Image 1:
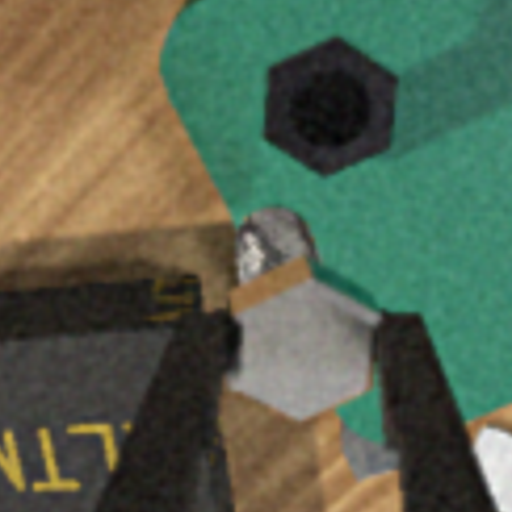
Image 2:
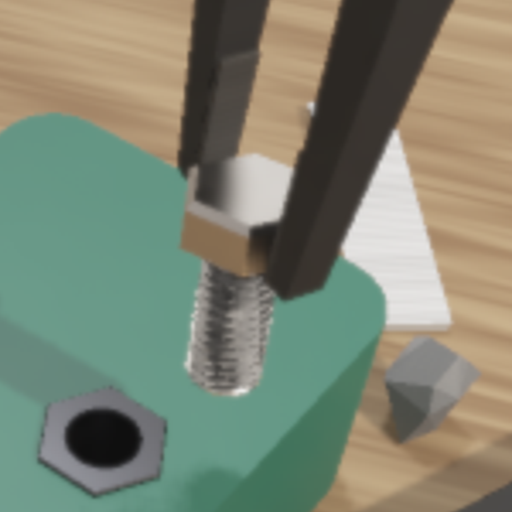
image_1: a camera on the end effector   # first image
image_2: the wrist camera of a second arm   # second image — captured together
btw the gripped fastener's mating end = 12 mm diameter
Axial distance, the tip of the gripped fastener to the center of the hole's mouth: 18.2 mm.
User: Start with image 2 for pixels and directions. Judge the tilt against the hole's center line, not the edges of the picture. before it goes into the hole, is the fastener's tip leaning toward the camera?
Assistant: yes

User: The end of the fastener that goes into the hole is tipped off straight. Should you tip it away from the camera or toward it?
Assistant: away

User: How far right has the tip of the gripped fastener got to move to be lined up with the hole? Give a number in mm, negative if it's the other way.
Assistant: -17.5

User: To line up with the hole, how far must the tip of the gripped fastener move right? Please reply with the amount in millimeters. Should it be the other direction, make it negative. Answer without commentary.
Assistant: -17.5
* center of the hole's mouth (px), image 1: (330, 109)
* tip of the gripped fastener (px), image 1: (272, 240)
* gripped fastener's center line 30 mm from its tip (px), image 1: (301, 341)
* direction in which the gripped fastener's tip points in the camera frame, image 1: [-0.15, -0.43, 0.89]
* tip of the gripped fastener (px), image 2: (223, 373)
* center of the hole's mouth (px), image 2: (103, 438)
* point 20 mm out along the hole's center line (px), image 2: (112, 359)
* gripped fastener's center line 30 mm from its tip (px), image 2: (249, 213)
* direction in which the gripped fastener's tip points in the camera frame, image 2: [-0.01, 0.71, 0.70]
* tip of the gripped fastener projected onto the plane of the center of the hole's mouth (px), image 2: (208, 444)
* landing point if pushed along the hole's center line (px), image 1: (276, 199)
